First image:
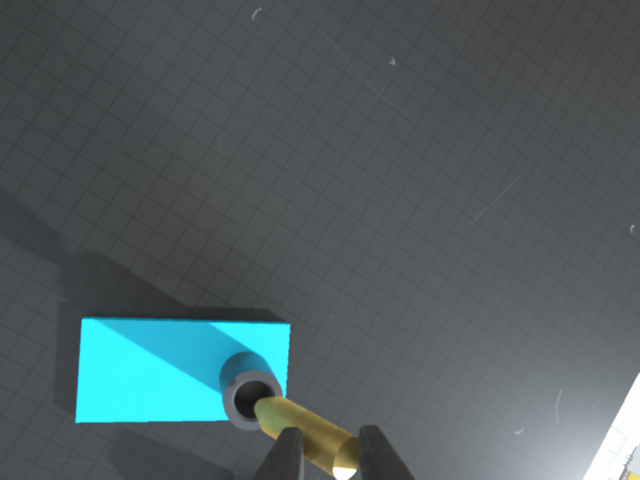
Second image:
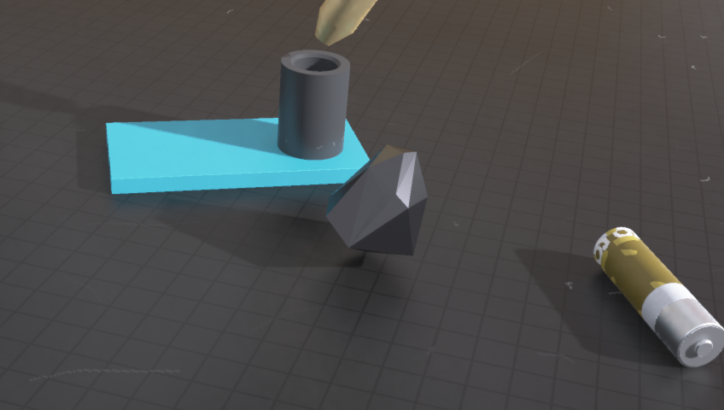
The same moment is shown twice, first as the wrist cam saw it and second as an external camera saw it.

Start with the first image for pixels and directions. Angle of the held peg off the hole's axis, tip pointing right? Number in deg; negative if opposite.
-26.1
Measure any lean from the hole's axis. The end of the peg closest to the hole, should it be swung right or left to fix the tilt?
It should be swung right.
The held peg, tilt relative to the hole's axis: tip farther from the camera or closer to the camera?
Closer
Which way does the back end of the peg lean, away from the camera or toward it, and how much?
Away from the camera, 18.3 degrees.
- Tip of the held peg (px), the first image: [260, 406]
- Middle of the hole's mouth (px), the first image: [253, 400]
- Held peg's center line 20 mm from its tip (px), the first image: [296, 427]
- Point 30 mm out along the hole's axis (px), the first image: [263, 429]
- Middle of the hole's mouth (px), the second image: [315, 62]
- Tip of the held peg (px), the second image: [322, 39]
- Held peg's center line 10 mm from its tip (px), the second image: [339, 15]
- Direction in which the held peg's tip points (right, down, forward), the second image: [-0.59, 0.73, 0.35]
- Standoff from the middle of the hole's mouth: 7.8 mm
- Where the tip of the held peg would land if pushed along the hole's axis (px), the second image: [320, 61]
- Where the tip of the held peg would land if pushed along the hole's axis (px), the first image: [258, 399]
